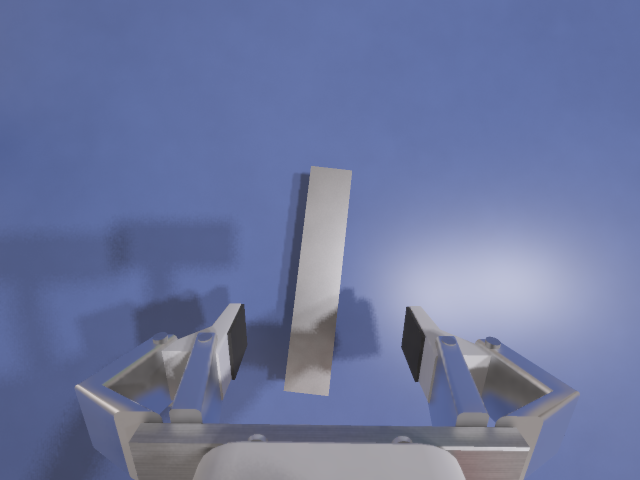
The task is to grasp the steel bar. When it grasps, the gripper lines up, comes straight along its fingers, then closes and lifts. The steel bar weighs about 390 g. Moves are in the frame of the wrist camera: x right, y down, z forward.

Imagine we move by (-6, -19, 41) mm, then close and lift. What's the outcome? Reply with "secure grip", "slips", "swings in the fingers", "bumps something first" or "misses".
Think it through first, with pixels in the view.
Open fingertips: (253, 271) and (372, 273)
Their height above the table: 12 mm
Way in: clear.
The fingers overlap it by 9 mm from their tips.
Width at the pads: 25 mm
Once gripped, the pads press on it about 5° from head-on.
Weight: about 390 g
Center of mass: (319, 275)
The pads can hold that.
Answer: secure grip
